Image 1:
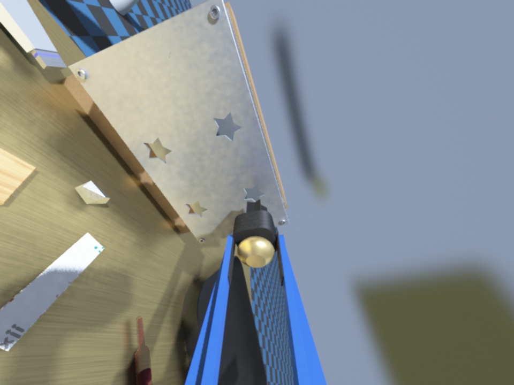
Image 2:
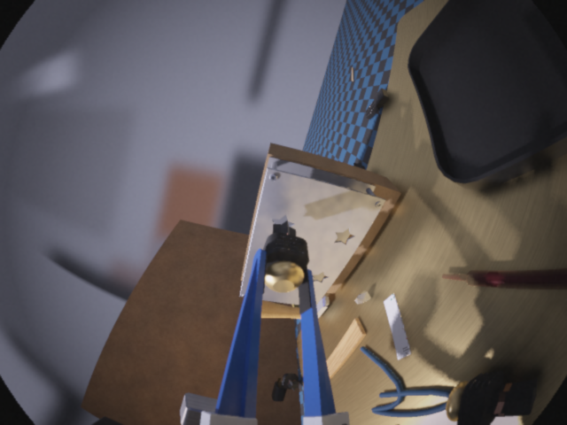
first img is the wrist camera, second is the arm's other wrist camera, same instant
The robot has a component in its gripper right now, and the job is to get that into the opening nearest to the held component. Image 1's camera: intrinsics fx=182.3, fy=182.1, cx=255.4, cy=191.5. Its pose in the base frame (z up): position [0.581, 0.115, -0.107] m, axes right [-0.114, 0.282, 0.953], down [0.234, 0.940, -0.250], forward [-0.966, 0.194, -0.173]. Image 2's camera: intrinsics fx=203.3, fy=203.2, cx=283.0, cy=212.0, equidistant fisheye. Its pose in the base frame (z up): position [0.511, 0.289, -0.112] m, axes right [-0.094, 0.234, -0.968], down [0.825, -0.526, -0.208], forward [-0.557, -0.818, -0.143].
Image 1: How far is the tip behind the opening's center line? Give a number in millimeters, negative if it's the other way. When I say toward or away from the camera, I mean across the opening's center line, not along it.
4.7
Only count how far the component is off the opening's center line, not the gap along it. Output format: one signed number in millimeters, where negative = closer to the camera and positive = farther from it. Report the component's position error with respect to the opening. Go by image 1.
4.7
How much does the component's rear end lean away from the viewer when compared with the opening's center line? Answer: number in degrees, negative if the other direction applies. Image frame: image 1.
0.0
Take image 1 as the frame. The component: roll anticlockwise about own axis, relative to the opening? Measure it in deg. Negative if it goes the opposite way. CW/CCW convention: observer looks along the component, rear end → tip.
-3.5
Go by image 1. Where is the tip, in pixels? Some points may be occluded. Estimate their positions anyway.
[255, 206]
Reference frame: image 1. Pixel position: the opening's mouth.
[253, 194]
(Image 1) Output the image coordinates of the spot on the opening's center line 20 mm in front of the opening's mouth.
[253, 208]
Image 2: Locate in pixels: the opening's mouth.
[282, 224]
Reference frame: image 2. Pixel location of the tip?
[283, 229]
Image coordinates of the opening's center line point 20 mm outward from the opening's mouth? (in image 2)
[282, 241]
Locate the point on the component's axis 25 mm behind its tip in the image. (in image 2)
[283, 252]
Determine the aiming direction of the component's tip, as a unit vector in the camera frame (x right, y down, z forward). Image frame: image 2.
[0.00, -0.57, 0.82]
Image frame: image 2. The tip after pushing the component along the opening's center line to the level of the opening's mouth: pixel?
[283, 219]
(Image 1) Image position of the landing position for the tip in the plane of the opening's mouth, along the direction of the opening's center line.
[255, 198]
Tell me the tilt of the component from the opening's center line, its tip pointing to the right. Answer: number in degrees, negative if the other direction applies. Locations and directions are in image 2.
0.0
